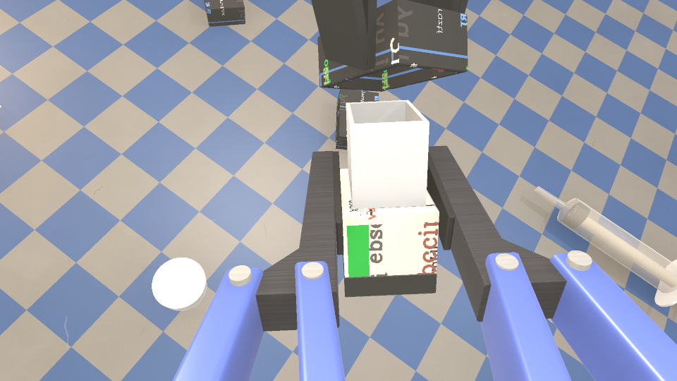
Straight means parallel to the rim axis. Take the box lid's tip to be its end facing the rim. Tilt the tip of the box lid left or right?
Left

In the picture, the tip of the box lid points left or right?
right

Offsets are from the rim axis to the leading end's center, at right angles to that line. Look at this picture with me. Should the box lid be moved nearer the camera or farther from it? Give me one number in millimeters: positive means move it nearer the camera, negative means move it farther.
+6 mm

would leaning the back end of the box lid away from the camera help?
no

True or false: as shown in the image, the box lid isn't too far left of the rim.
True
